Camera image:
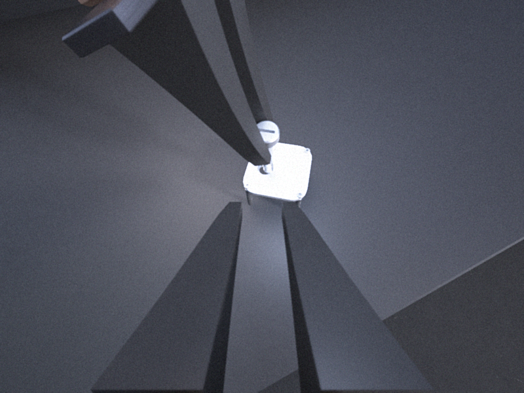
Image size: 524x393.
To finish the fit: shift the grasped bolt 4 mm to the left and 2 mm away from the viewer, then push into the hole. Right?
No. Tilt the grasped bolt's back end 8 degrees away from the viewer, pivoting on its tip. Then make that move, and guide it straight in.

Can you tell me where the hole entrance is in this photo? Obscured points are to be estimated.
(264, 168)

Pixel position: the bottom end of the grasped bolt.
(268, 168)

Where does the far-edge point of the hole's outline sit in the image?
(264, 164)

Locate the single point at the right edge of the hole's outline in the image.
(270, 168)

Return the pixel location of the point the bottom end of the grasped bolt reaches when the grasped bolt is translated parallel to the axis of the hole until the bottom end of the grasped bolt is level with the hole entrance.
(268, 170)

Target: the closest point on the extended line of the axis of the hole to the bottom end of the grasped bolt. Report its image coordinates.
(264, 166)
